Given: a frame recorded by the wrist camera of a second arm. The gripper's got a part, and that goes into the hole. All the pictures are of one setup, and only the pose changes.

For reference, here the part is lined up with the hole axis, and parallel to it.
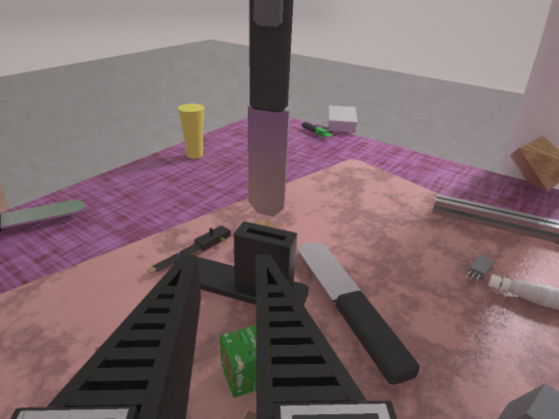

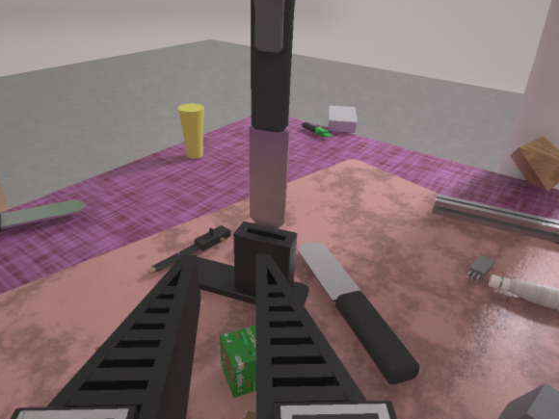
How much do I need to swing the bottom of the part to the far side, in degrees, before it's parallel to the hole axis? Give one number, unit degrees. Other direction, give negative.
0

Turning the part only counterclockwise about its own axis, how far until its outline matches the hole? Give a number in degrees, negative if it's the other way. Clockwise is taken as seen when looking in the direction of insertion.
0

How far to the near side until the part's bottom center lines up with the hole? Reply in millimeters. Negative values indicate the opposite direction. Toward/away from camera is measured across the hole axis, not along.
+1.1

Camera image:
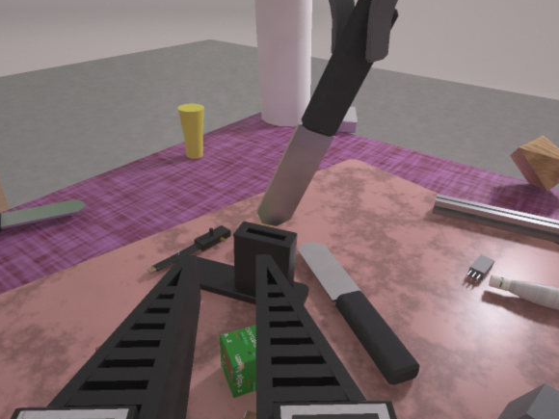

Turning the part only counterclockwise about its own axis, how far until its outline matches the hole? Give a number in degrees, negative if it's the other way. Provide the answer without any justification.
-35

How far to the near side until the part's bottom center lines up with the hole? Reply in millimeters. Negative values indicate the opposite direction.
-1.4

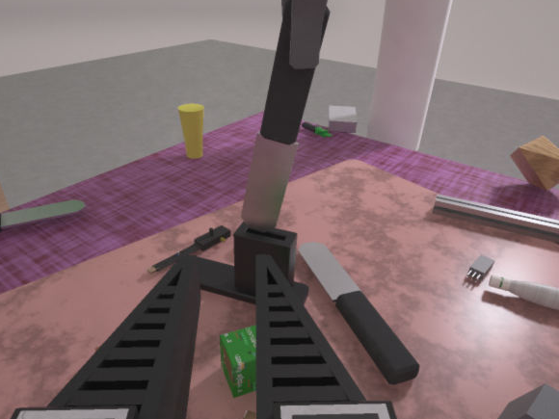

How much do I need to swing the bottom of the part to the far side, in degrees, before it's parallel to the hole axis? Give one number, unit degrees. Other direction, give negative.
-7

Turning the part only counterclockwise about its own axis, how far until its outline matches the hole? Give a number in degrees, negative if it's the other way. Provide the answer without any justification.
-8

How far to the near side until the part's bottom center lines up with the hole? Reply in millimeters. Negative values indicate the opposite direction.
+2.4

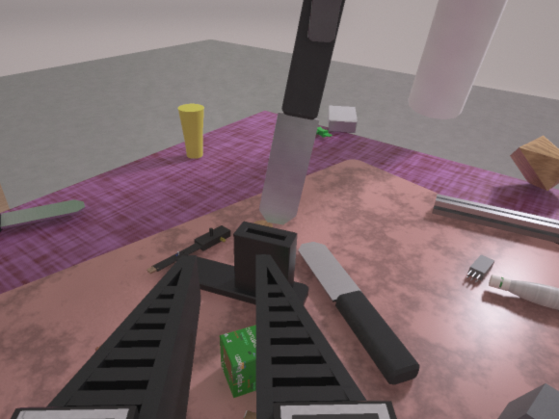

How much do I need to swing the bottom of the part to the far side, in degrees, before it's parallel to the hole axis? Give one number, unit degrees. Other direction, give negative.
+8

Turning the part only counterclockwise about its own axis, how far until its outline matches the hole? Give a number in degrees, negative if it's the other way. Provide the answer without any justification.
-20

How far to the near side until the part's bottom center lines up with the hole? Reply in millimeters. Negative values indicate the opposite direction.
-3.5

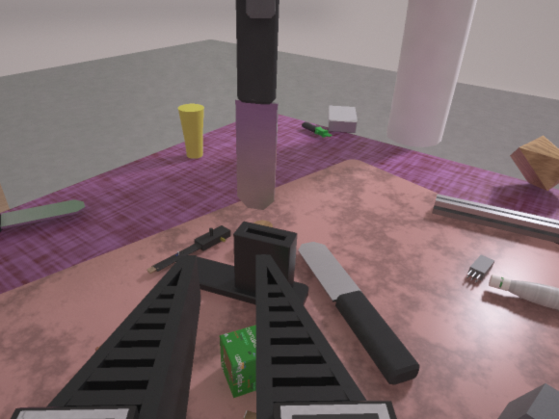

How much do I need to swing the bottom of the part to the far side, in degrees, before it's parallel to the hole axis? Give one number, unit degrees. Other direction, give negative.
0

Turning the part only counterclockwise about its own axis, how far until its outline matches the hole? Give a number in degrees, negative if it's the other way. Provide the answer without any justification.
-7

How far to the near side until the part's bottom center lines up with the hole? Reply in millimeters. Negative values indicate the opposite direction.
+1.9

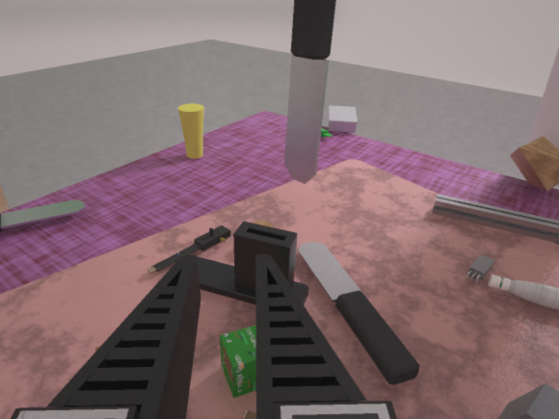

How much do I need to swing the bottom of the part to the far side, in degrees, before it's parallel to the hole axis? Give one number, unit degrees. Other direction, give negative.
+4

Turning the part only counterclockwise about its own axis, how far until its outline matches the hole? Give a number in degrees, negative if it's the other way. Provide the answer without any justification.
+27

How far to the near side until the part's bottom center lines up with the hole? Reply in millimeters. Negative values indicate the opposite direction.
-4.5

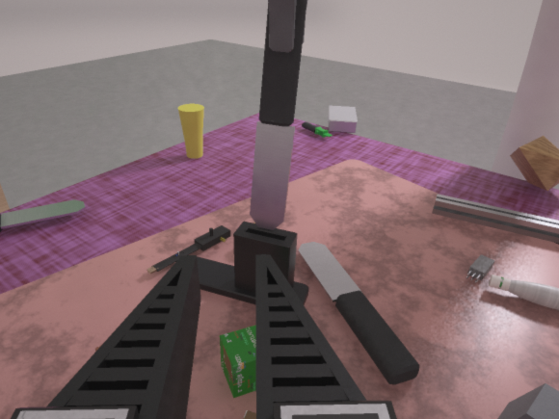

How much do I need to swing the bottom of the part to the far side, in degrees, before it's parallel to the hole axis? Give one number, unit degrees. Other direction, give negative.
+11

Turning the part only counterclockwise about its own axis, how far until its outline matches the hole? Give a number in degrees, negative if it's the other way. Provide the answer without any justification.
0

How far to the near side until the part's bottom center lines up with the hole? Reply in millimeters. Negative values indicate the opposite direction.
+5.2
